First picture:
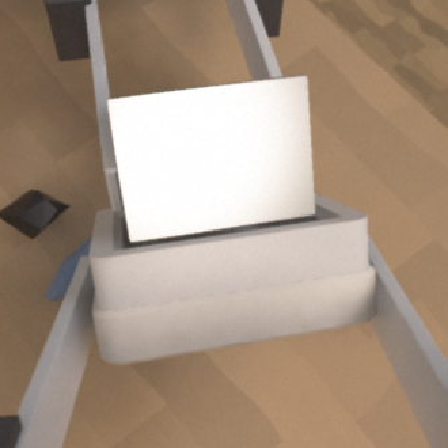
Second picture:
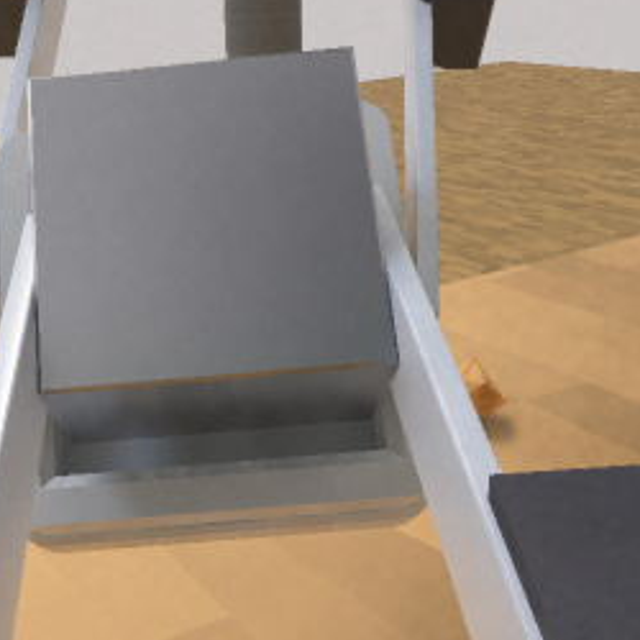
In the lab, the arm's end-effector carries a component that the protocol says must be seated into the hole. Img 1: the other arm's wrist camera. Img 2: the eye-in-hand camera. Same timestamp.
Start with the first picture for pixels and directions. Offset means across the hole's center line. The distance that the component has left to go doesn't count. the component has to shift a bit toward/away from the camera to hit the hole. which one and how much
away, 1.3 mm
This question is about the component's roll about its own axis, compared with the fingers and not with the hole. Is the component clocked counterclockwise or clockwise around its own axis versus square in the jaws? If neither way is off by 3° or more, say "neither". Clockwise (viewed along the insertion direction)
neither
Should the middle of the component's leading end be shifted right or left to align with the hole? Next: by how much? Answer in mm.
0.4 mm right
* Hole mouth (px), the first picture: (211, 213)
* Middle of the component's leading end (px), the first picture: (210, 213)
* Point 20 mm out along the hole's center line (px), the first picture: (202, 134)
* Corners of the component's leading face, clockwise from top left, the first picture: (128, 211), (267, 191), (312, 216), (133, 243)
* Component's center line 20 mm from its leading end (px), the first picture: (200, 133)
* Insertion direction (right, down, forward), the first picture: [0.12, 0.94, 0.31]
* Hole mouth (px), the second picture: (205, 301)
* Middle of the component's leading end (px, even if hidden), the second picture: (208, 292)
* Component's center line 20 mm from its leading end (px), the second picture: (205, 243)
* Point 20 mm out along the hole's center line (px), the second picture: (201, 252)
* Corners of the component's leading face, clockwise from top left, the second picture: (65, 179), (330, 154), (366, 417), (77, 441)
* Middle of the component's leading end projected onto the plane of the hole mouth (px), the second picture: (208, 293)
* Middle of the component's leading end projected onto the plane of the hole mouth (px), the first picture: (210, 214)
